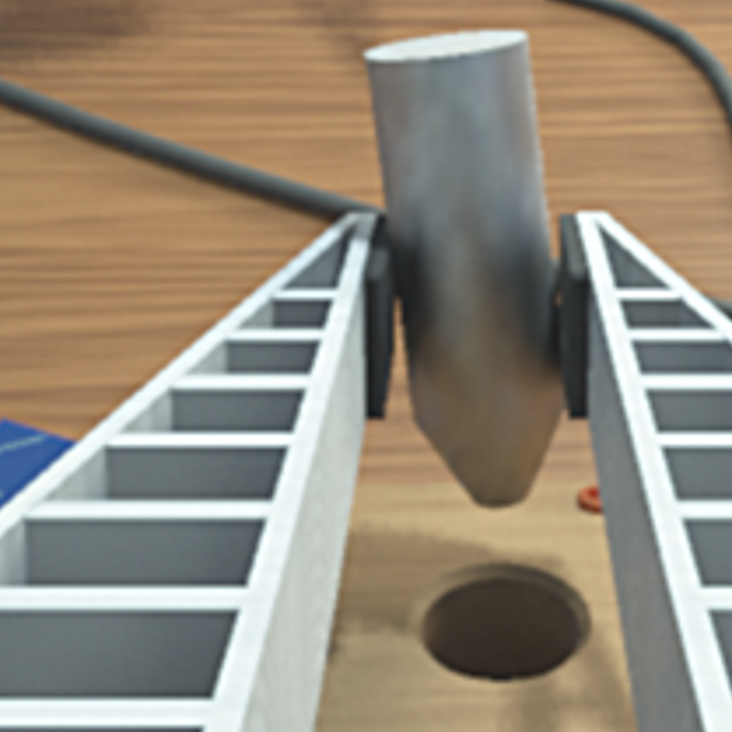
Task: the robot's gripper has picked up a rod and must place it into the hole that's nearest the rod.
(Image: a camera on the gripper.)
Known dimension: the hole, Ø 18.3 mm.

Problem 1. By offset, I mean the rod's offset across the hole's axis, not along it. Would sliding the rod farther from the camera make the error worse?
Yes
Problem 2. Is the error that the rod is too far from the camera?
Yes
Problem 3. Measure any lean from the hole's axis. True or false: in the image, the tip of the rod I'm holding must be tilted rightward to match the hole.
False
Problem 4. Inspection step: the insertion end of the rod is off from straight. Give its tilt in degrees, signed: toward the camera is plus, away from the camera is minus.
5°
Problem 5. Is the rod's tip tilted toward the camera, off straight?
Yes.
